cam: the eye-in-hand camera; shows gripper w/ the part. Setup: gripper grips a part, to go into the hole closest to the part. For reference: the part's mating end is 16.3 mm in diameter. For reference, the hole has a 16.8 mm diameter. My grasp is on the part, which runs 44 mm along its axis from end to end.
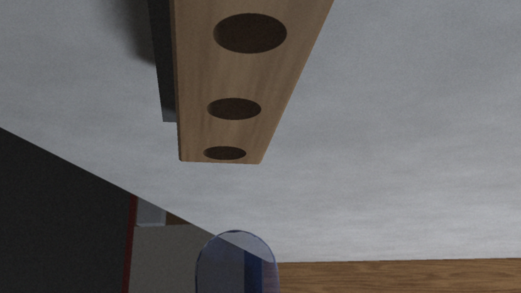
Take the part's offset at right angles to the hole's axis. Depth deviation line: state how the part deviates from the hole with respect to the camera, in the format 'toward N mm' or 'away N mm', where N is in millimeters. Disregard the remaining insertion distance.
away 4.6 mm
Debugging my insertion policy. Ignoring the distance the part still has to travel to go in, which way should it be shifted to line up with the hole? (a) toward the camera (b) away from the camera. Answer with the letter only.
a
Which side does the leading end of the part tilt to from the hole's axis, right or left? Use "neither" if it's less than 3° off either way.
left
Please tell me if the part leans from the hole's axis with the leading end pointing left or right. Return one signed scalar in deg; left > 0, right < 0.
5
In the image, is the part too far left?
Yes
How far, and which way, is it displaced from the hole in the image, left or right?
3.1 mm left
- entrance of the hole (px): (249, 34)
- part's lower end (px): (233, 231)
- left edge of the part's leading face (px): (225, 231)
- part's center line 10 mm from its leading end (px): (237, 283)
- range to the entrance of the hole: 11.2 cm
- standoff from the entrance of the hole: 43.4 mm
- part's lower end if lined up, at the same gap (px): (249, 227)
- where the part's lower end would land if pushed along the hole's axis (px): (236, 45)
